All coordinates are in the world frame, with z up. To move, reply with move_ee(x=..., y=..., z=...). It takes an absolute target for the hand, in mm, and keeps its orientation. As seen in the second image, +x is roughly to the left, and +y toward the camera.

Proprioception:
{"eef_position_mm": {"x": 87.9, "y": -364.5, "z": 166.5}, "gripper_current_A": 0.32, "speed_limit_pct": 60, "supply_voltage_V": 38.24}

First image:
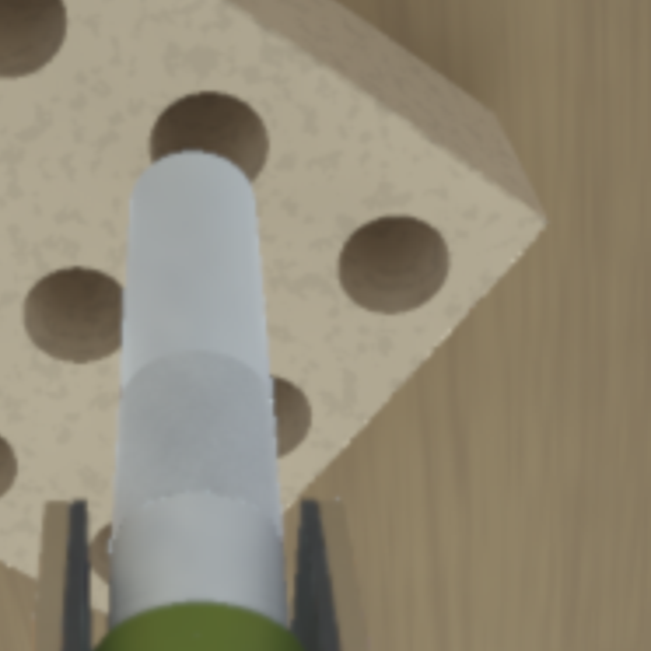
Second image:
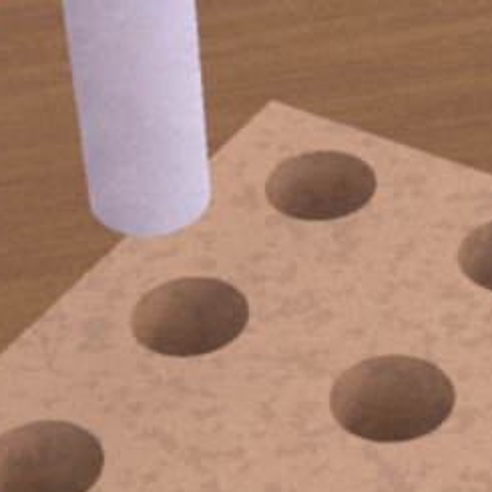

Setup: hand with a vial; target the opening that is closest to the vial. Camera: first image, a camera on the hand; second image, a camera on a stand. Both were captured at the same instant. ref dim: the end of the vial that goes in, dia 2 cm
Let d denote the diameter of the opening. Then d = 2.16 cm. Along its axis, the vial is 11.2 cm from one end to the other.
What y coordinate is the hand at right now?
-364.5

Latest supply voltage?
38.24 V

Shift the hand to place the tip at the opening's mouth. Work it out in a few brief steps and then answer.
Now at {"x": 87.9, "y": -364.5, "z": 166.5}
Move by {"x": -3.3, "y": -3.7, "z": -29.4}
x: 87.9 - 3.3 = 84.6
y: -364.5 - 3.7 = -368.2
z: 166.5 - 29.4 = 137.1
=> move_ee(x=84.6, y=-368.2, z=137.1)
